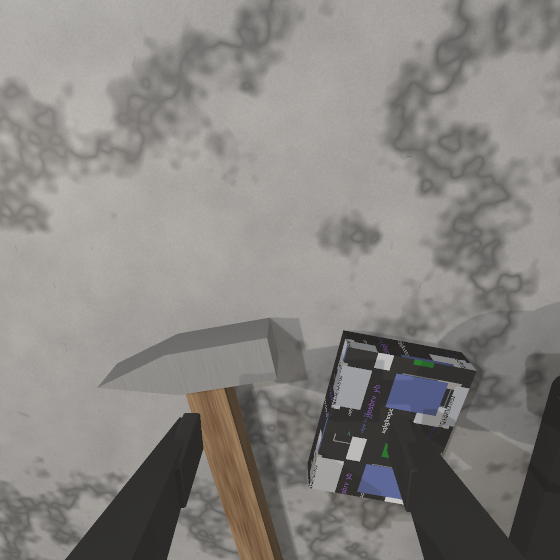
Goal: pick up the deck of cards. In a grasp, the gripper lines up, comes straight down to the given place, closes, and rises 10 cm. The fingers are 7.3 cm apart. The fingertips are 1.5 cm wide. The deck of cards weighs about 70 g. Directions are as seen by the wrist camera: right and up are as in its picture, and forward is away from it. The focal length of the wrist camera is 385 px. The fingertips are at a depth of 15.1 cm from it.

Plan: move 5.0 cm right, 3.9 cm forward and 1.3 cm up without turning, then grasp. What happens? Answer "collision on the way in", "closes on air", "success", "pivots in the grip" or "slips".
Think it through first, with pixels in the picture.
Open fingertips: [318, 374] and [467, 375]
Their height above the table: 0.7 cm
Way in: clear.
The fingers overlap it by 1.0 cm from their tips.
Width at the pads: 6.3 cm
Once gripped, the pads press on it about 10° from head-on.
Weight: about 70 g
Center of mass: [383, 421], 2.7 cm horizontally from the middle of where it's gripped
The pads can hold that.
Answer: success
